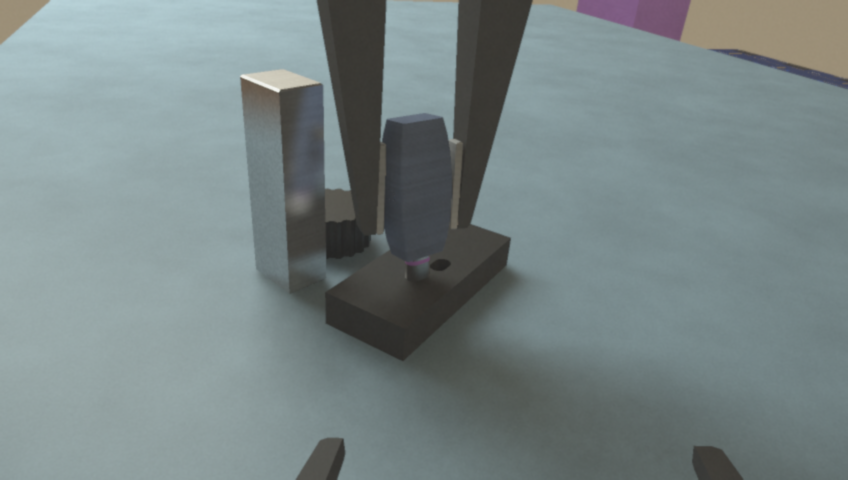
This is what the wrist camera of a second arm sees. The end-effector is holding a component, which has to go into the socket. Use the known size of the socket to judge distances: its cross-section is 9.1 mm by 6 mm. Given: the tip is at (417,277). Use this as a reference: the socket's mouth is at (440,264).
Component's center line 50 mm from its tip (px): (415,130)
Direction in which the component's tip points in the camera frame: [0.01, 0.92, 0.39]
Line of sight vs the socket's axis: 59.1°
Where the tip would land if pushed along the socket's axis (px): (417,278)
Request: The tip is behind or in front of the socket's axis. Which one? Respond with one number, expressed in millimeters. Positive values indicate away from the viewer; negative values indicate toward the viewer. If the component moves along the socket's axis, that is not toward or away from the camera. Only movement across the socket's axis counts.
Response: -10
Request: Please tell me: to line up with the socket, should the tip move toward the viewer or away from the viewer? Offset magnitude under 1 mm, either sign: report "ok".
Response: Away
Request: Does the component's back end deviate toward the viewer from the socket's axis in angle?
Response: No
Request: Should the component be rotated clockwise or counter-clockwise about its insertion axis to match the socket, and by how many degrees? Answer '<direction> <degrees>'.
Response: counter-clockwise 19.6
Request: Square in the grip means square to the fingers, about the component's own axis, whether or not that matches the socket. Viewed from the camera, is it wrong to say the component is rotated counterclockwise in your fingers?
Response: No
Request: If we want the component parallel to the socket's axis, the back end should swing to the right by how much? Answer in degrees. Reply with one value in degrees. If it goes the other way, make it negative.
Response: +4.9
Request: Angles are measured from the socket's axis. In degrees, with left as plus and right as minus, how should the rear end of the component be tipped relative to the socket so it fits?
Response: -4.9°
